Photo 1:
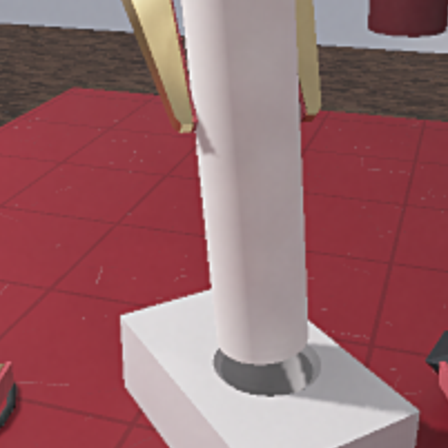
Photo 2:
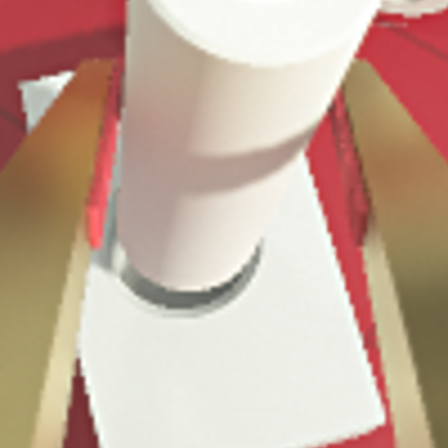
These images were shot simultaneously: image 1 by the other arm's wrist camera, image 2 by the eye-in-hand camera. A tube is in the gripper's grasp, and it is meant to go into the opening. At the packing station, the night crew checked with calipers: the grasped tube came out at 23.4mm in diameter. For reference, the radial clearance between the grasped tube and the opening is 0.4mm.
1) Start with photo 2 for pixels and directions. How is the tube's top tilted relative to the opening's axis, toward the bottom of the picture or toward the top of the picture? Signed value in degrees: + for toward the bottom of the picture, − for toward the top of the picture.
0
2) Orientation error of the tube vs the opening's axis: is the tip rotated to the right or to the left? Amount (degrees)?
left, 5 degrees
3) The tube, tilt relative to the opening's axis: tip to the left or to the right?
left
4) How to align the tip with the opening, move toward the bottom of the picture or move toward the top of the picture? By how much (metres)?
down, 0.001 m
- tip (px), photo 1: x=262, y=335
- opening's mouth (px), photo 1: x=266, y=362
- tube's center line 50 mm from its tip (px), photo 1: x=249, y=156
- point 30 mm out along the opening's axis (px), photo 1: x=270, y=261
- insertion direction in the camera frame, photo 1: [0.00, 0.91, 0.41]
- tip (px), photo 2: x=187, y=222
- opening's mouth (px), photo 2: x=179, y=238
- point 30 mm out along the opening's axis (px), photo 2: x=173, y=190
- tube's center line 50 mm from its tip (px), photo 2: x=215, y=119
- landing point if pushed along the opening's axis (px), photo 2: x=189, y=235
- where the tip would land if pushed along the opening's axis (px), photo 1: x=261, y=364
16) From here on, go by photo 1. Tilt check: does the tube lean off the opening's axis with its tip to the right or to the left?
right
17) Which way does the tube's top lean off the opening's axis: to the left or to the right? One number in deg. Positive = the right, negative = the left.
-5
